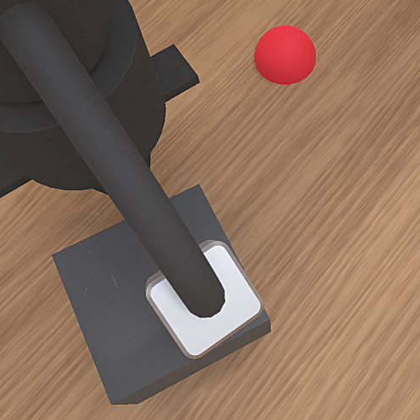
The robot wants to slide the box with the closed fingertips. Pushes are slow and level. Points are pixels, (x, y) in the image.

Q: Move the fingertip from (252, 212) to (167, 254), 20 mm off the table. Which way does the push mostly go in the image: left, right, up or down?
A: left

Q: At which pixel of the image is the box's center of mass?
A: (167, 295)

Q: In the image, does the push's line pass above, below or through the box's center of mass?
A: Above it

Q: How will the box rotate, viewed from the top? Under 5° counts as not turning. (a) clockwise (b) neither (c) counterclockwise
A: c
